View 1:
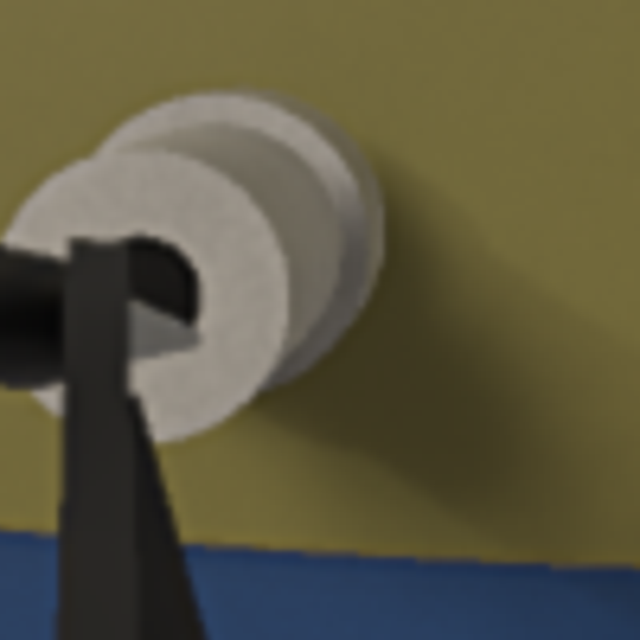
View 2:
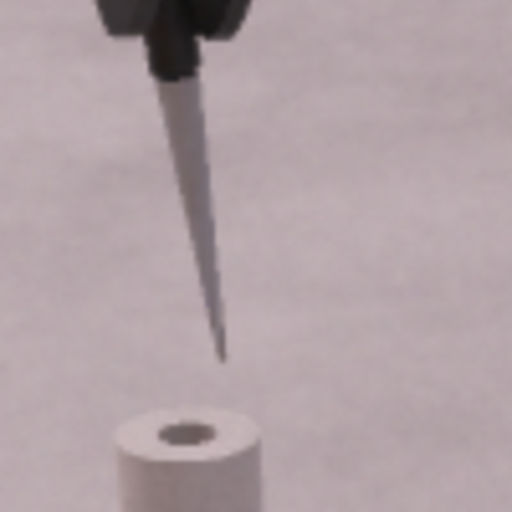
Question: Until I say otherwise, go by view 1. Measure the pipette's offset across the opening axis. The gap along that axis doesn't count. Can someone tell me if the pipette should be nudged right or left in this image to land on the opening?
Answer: It should be nudged left.
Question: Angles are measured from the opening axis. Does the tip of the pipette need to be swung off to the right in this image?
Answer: No.
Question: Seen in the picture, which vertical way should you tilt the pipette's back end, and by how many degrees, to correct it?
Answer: Down, 8°
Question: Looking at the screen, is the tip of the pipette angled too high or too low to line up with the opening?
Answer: Too low
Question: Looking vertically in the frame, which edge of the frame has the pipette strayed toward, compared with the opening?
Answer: The bottom edge
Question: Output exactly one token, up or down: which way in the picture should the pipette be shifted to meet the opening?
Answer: up
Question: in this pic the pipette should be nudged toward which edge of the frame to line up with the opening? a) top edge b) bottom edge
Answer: a
